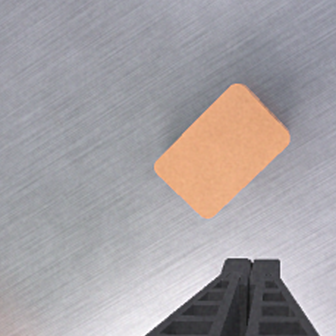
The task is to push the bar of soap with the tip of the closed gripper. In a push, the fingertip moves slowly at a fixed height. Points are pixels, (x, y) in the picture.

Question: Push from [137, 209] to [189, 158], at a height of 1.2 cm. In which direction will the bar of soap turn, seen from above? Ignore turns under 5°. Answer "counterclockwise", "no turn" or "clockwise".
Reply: clockwise
